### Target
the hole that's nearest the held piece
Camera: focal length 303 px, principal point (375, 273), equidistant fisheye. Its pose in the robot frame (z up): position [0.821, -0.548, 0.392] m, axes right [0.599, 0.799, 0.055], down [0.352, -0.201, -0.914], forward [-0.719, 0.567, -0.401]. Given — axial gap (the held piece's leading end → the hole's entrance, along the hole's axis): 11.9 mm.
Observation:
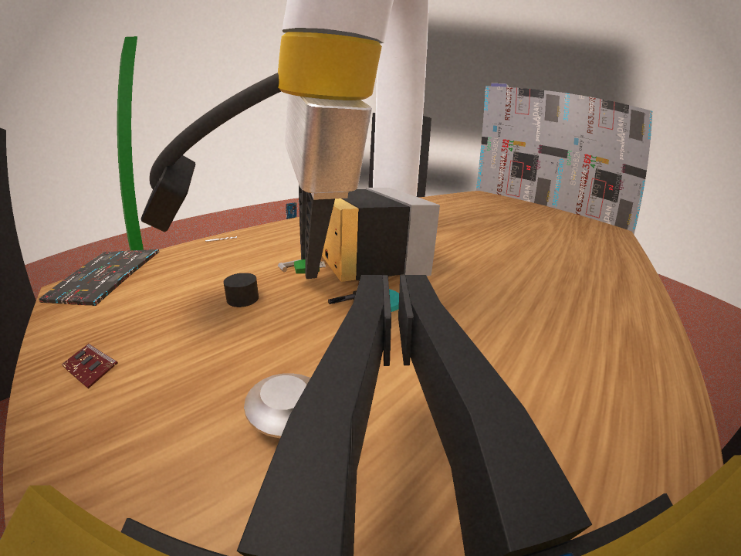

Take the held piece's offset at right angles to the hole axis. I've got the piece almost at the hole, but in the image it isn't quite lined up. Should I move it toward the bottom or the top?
bottom
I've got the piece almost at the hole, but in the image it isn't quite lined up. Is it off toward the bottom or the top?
top
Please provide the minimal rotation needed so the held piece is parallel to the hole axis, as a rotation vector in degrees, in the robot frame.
[0, 0, 0]
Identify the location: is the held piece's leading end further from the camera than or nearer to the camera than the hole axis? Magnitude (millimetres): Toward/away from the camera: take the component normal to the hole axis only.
Hard to tell from this view: somewhere between 9.0 mm nearer and 8.0 mm further. A closer look or another angle would help.
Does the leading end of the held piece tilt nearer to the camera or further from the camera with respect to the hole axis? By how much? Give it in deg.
Can't tell exactly from this view: somewhere between 4° nearer and 26° further. A closer look or another angle would help.
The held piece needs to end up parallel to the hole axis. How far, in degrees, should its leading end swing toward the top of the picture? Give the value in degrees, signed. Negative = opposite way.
0
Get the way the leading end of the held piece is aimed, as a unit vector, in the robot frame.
[0.23, 0.97, 0.00]
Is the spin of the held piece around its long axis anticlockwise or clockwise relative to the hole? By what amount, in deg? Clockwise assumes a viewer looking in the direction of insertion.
Unclear from this view: somewhere between 64° clockwise and 7° clockwise. I'd look again from closer, or from another side.
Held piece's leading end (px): (324, 264)
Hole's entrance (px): (335, 266)
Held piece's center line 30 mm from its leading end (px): (295, 267)
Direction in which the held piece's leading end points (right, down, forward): [0.92, -0.11, 0.38]
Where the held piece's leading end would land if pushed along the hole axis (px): (336, 263)
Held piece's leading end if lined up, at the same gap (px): (324, 267)
